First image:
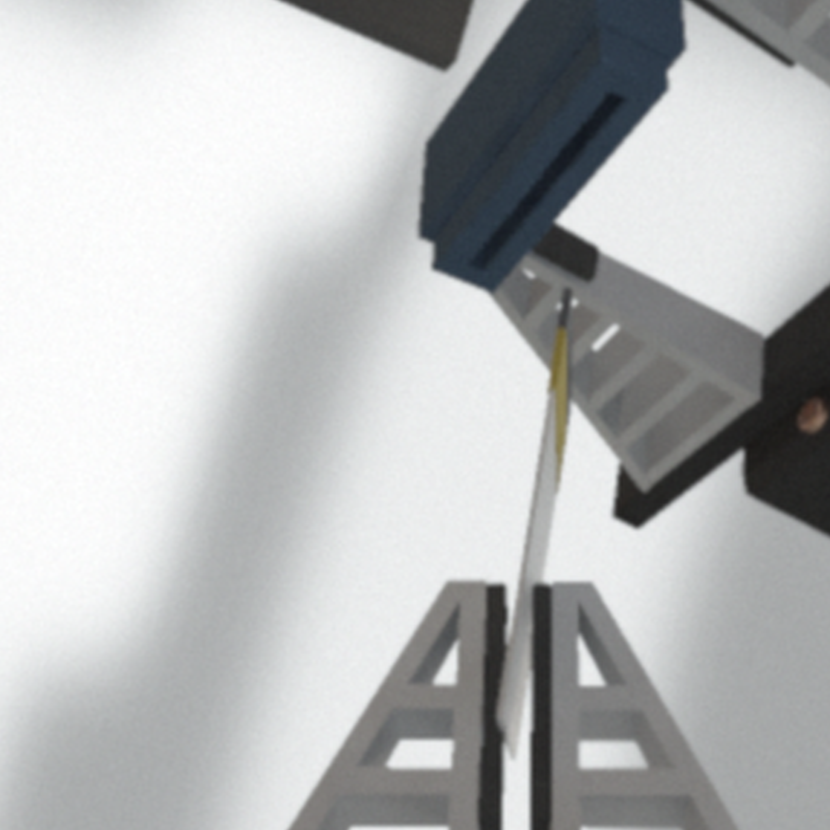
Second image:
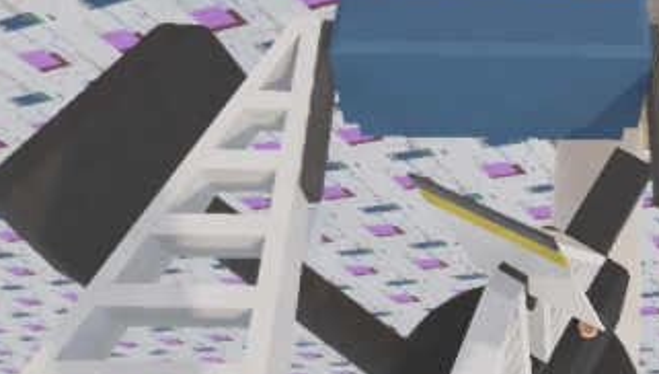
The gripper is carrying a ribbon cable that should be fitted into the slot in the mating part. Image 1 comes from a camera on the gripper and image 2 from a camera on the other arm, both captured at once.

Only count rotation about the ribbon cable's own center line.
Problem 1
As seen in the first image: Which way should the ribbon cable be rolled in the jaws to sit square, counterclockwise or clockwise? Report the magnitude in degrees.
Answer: Clockwise, 1°
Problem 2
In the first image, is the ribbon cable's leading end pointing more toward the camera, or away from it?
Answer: Away
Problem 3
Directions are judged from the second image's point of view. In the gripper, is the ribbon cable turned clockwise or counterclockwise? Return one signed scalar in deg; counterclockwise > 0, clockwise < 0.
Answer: -1
